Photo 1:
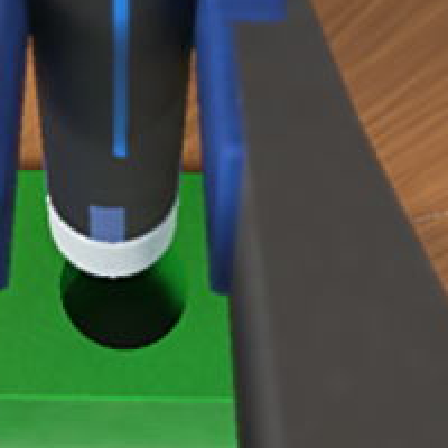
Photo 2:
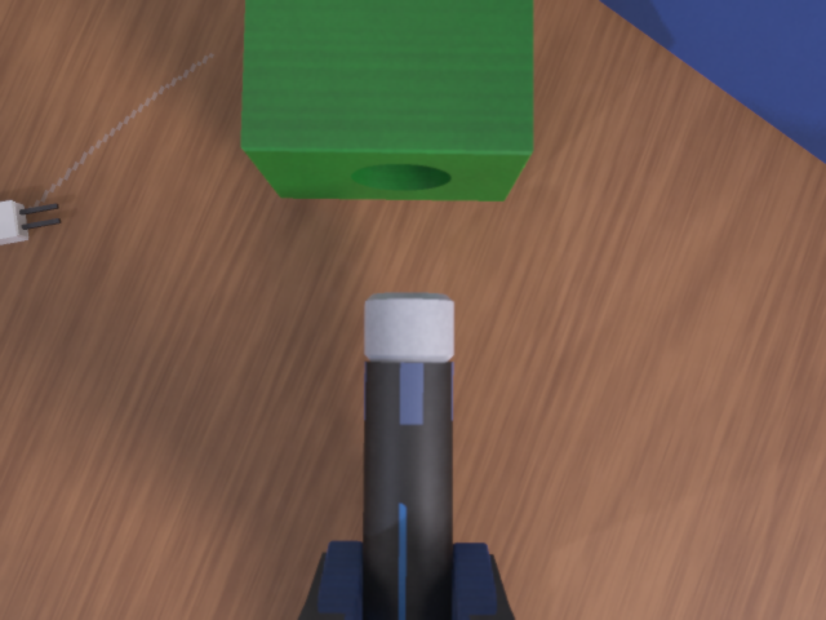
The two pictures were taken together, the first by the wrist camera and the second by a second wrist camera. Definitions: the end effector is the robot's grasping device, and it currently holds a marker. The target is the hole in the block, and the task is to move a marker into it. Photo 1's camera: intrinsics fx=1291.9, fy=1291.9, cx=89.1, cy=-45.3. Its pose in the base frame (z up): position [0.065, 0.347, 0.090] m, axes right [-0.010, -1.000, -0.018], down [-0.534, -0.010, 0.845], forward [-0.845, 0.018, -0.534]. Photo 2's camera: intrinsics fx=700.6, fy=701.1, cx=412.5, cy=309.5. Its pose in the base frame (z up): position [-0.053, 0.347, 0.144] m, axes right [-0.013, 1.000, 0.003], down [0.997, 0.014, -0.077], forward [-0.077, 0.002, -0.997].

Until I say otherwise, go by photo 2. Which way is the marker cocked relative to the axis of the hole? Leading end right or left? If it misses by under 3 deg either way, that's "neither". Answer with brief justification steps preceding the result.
Leading end at (409, 295)
30 mm back along its center line: (408, 501)
If it were straight, that would be at (406, 503)
The difference has a component of 1.6 px right
At about 6.93 px/mm, that's 1.6 / 6.93 = 0.2 mm
Its back end leans asin(0.2 / 30) = 0° that way
=> neither
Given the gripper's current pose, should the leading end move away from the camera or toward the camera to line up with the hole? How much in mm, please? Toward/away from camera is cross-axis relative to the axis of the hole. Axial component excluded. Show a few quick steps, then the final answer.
Photo 2: leading end at (409, 295), hole at (401, 178)
Photo 1: leading end at (112, 218), hole at (124, 285)
Let g be the gap along the axis, d the offset away from photo 2's camera, and s the offset to the right in photo 2
s ≈ 1.4 mm
In photo 2 it looks 16.9 mm out along the axis: 0.97 g + 0.26 d = 16.9
In photo 1 it looks 6.6 mm out along the axis: 0.31 g + 0.95 d - 0.03 s = 6.6
Solving: g = 17.0 mm, d = 1.4 mm
=> Toward, 1.4 mm
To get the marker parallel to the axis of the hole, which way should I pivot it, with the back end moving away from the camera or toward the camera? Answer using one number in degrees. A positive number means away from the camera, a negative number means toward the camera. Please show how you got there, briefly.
Leading end at (409, 295)
30 mm back along its center line: (408, 501)
If it were straight, that would be at (406, 503)
The difference has a component of 1.2 px away from the camera
At about 1.36 px/mm, that's 1.2 / 1.36 = 0.9 mm
Its back end leans asin(0.9 / 30) = 2° that way, so its leading end points toward the camera
=> -2
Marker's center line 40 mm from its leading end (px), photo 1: (112, 19)
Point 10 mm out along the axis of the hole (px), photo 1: (125, 256)
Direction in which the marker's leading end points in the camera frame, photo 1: [0.02, 0.56, 0.83]
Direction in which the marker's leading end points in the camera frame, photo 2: [0.01, -1.00, 0.05]
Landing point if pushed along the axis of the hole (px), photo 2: (410, 180)
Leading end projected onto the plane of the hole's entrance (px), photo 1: (112, 272)
